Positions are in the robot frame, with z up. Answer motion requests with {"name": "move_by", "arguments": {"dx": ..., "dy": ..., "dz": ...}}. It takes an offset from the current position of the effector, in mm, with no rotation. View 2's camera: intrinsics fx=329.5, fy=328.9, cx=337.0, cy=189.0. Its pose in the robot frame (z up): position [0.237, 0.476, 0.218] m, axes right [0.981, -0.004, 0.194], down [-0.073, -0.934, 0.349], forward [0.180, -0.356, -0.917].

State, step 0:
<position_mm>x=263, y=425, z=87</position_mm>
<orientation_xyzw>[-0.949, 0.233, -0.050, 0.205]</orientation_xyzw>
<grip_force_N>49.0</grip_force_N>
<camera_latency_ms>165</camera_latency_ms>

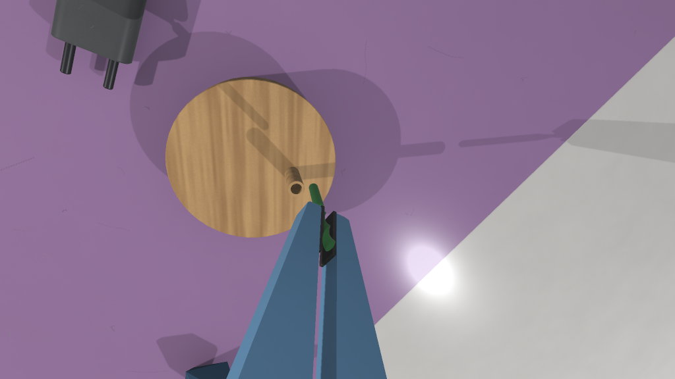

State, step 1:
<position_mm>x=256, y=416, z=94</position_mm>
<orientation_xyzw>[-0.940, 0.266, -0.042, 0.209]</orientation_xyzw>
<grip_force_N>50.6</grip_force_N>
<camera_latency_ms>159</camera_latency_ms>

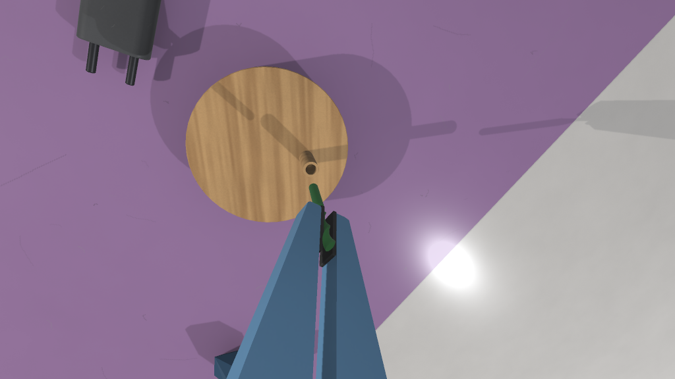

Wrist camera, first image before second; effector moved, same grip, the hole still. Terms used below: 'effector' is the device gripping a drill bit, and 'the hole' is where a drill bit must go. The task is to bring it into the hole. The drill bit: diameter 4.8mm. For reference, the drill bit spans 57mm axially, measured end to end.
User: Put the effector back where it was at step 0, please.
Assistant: {"name": "move_by", "arguments": {"dx": 7, "dy": 9, "dz": -7}}
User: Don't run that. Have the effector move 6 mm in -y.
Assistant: {"name": "move_by", "arguments": {"dx": 0, "dy": -6, "dz": 0}}
